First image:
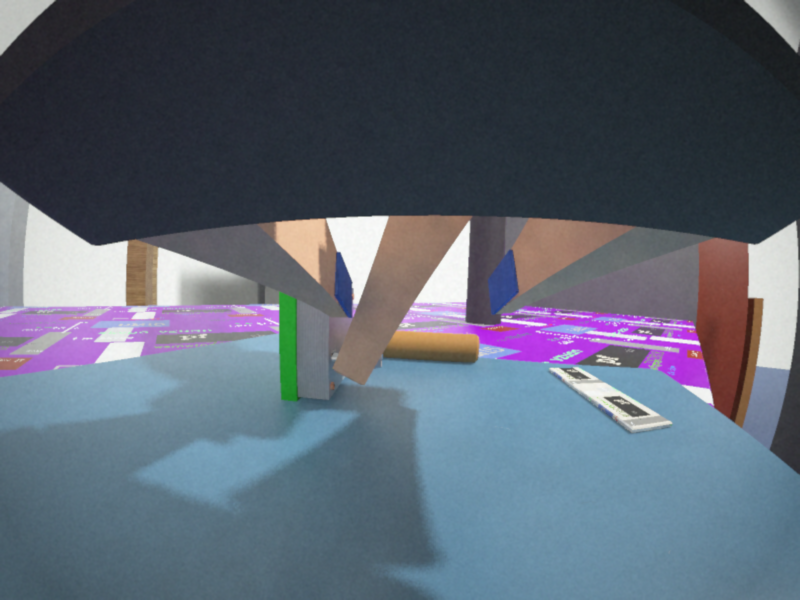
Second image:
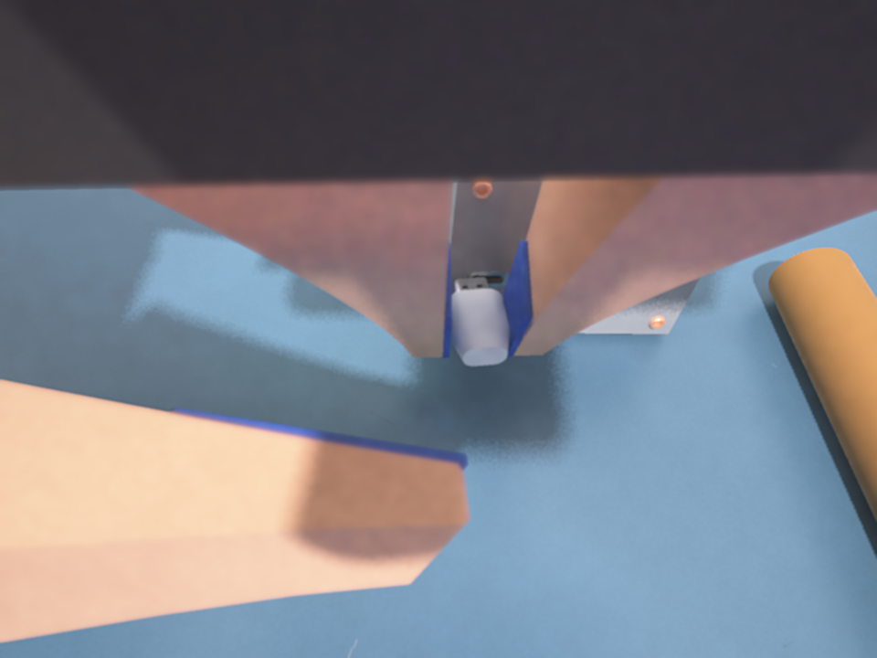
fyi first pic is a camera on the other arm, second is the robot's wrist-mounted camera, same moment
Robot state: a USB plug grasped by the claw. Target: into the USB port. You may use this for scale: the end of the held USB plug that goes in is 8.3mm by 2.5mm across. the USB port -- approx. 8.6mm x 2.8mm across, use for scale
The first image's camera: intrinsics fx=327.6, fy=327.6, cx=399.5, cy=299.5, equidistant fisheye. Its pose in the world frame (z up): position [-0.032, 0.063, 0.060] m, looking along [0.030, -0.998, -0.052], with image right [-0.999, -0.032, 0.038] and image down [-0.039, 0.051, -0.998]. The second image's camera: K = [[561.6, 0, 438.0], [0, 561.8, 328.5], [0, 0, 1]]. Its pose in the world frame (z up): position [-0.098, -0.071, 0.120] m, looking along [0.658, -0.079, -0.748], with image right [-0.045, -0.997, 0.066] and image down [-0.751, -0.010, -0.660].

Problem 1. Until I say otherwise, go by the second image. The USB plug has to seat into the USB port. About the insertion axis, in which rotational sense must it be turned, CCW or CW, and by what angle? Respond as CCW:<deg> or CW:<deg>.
CW:4
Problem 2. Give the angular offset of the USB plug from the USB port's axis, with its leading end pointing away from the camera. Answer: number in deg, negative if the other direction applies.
-1
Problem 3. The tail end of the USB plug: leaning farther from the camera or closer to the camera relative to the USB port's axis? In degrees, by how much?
Farther, 1°
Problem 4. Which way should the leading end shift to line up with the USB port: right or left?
Right
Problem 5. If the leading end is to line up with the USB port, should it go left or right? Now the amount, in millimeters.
Right, 4 mm
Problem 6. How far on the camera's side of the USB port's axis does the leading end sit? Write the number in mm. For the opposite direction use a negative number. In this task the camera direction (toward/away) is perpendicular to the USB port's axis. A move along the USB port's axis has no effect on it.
+1
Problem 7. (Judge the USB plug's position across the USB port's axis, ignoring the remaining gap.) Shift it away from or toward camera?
Away
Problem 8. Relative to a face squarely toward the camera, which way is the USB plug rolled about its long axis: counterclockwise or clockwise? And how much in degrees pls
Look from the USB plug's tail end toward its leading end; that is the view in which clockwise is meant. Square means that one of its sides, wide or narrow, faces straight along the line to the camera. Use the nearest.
Clockwise, 10°
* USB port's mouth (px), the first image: (333, 354)
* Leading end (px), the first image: (332, 357)
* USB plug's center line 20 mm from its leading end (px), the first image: (372, 359)
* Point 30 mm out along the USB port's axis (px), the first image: (393, 358)
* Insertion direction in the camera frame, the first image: [-1.00, -0.04, 0.03]
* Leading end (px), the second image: (470, 280)
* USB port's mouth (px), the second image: (487, 279)
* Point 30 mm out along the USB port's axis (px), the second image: (501, 374)
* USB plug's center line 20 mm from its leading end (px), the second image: (482, 341)
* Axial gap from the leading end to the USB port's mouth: 0 mm
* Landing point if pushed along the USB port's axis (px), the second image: (470, 279)
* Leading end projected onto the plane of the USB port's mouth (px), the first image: (331, 357)
